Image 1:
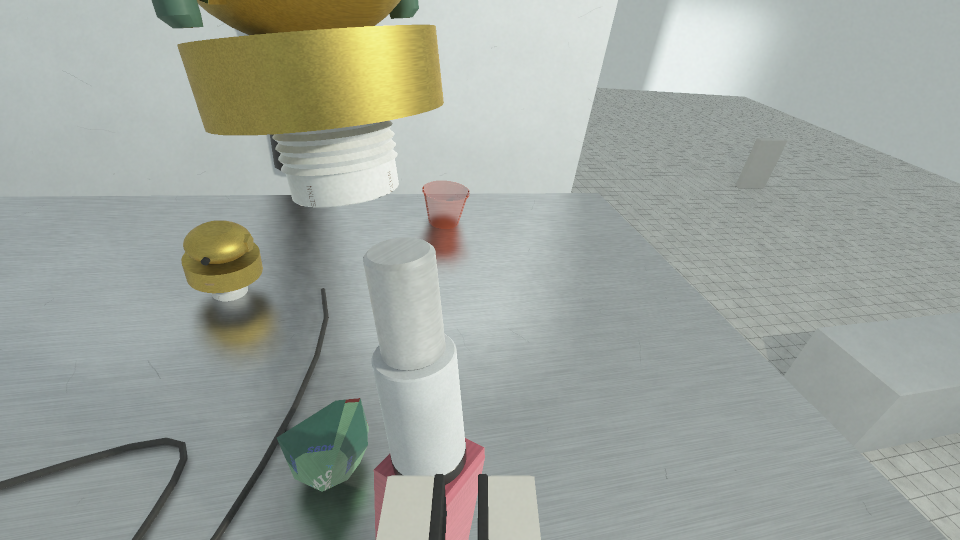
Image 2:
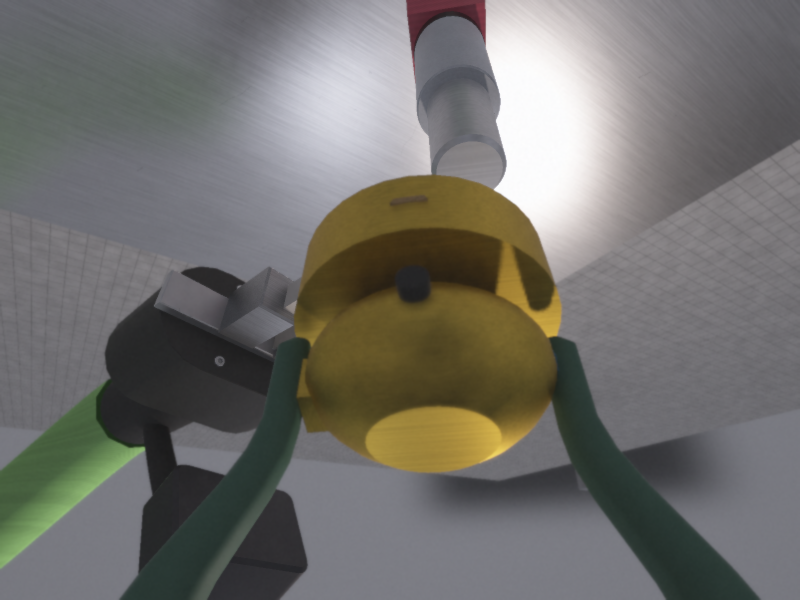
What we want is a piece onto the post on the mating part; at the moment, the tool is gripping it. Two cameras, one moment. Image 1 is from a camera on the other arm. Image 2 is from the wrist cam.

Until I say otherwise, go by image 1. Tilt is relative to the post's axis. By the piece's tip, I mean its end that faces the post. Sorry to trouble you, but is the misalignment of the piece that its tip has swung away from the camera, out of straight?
No

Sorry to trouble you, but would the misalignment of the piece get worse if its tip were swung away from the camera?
No

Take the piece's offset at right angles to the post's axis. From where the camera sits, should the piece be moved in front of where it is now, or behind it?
behind

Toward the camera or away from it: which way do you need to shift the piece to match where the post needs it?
Away

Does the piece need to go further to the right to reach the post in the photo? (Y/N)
Y

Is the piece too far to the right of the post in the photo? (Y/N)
N

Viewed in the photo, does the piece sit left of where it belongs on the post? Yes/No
Yes
